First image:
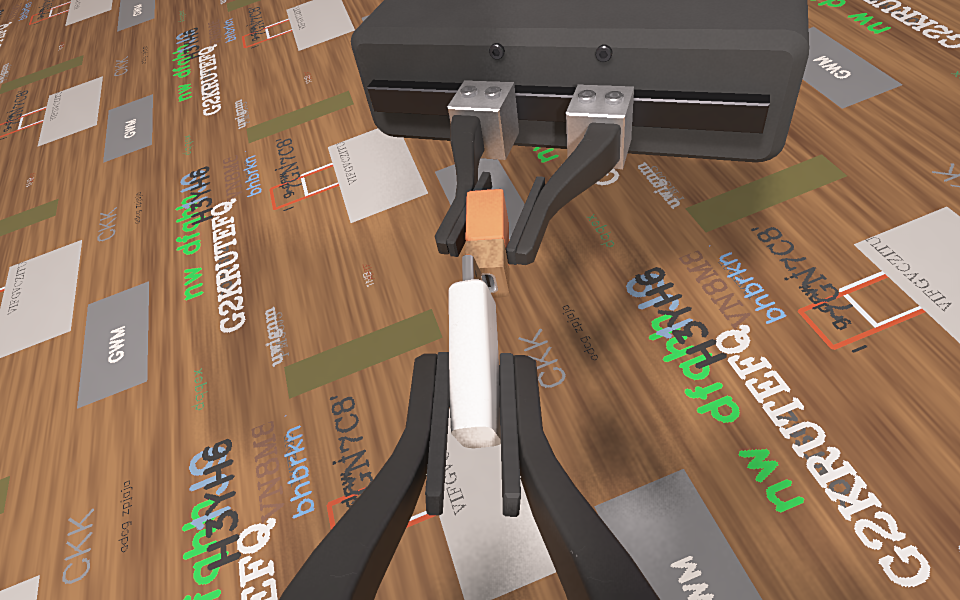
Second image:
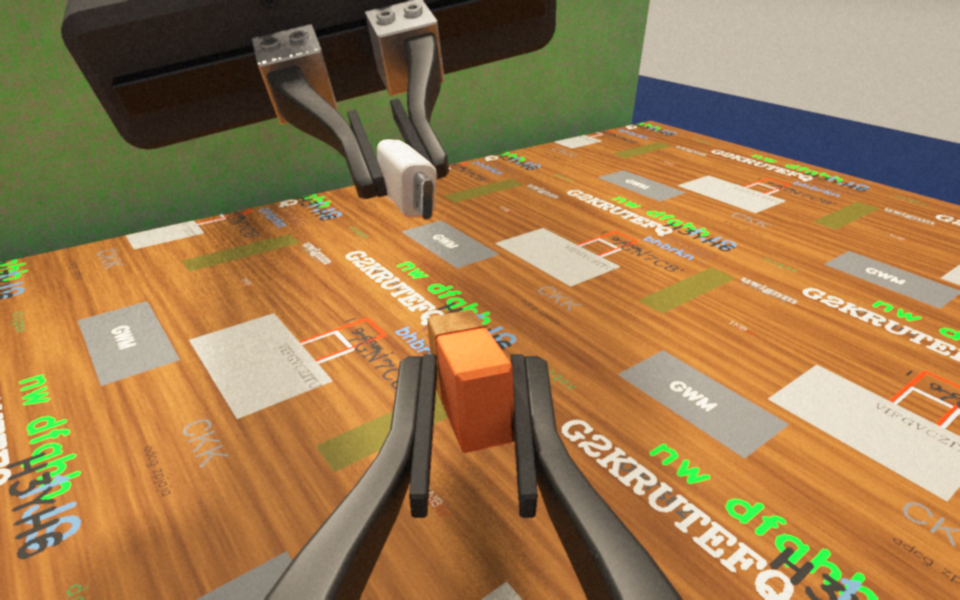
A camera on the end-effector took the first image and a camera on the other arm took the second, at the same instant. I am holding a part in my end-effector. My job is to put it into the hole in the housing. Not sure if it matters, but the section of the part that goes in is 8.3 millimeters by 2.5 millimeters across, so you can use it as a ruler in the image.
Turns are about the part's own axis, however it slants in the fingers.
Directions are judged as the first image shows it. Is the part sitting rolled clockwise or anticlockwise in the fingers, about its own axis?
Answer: anticlockwise

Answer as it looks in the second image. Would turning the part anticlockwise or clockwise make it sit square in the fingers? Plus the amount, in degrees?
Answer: 16° anticlockwise

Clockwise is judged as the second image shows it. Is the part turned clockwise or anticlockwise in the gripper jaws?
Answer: clockwise
